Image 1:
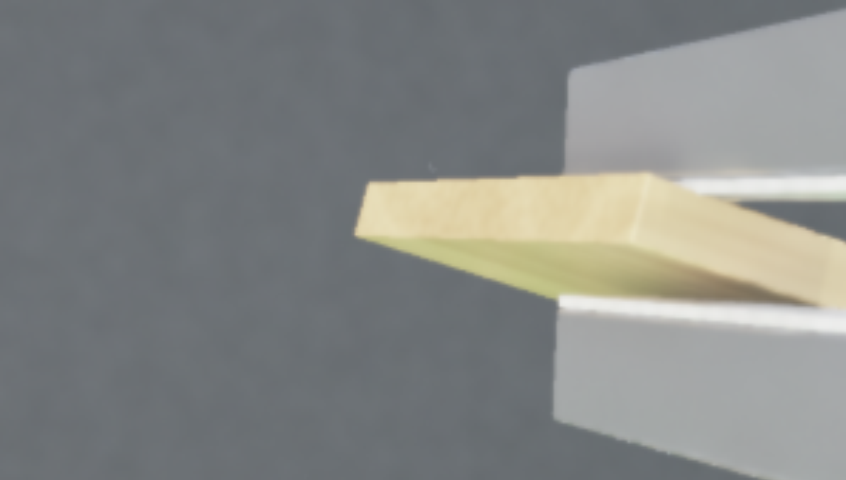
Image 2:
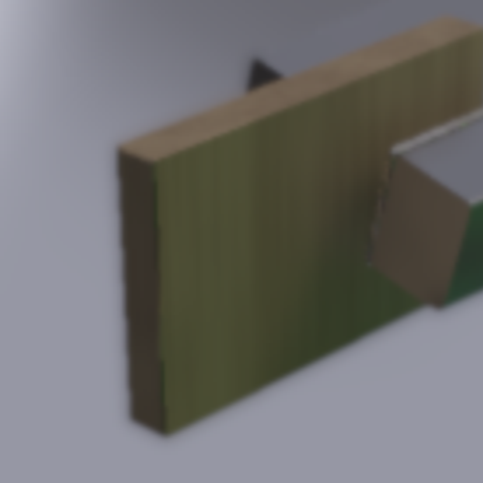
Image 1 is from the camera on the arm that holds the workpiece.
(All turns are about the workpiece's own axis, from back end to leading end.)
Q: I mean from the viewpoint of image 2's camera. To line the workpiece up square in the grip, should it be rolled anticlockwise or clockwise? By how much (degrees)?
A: Clockwise, 14°

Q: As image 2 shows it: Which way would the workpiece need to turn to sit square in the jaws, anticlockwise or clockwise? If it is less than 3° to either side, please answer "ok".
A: Clockwise

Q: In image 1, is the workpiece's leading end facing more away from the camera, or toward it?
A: Away
